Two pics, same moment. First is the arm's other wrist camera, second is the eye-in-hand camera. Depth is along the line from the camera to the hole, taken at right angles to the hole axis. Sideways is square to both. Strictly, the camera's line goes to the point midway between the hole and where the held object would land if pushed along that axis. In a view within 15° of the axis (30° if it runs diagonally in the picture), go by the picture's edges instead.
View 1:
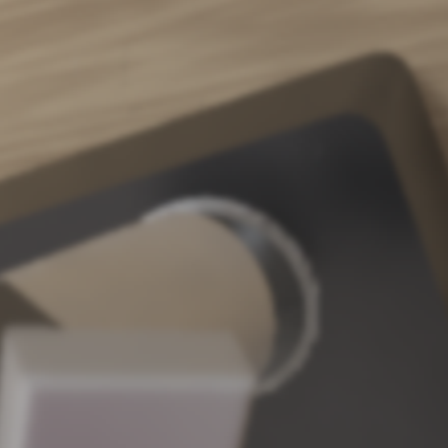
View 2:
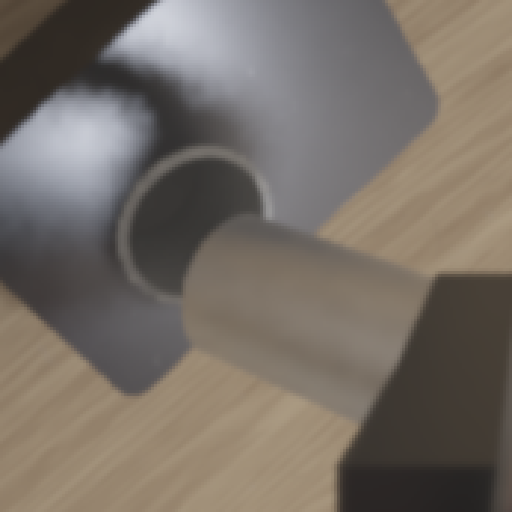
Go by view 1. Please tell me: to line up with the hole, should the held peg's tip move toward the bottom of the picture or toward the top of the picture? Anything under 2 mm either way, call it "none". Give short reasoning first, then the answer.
Leading end at (202, 303), hole at (213, 304)
Gap along the axis ≈ 12.1 mm
Pushed straight in, it lands at (223, 269)
Its miss has a component of 36.5 px toward the top of the picture
Scale that way ≈ 6.1 px/mm
Offset = 36.5 / 6.1 = 6.0 mm
Answer: down
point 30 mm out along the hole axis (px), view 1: (153, 397)
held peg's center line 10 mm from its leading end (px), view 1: (158, 323)
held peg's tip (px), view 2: (225, 282)
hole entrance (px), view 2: (198, 228)
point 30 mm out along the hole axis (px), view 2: (274, 293)
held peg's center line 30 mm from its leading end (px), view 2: (358, 335)
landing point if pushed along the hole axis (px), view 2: (198, 257)
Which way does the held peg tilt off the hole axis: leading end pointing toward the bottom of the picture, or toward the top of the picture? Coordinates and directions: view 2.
down
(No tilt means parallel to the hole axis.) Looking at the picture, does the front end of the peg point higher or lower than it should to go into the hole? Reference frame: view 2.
lower
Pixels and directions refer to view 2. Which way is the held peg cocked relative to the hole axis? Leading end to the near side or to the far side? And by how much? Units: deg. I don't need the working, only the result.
near side, 14°
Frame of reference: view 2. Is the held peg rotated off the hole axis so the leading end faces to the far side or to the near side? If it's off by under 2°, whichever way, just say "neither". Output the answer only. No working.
near side
